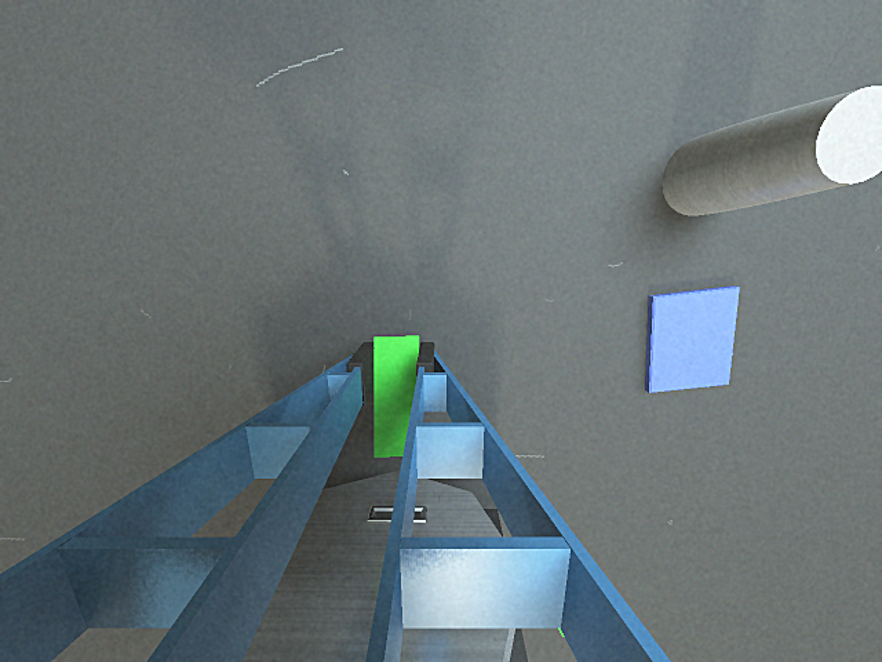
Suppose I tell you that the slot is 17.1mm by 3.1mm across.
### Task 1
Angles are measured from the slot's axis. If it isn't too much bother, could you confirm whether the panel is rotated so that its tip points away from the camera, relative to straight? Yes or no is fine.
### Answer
No
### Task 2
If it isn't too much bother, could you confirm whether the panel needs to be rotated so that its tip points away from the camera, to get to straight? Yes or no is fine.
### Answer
Yes
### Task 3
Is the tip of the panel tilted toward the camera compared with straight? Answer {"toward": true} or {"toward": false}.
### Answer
{"toward": true}
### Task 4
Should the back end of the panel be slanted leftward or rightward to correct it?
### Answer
It should be slanted leftward.
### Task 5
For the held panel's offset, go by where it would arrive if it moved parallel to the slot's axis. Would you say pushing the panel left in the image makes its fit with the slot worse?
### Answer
No
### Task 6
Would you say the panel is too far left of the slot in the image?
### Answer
No
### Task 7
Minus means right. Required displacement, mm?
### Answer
0.9 mm
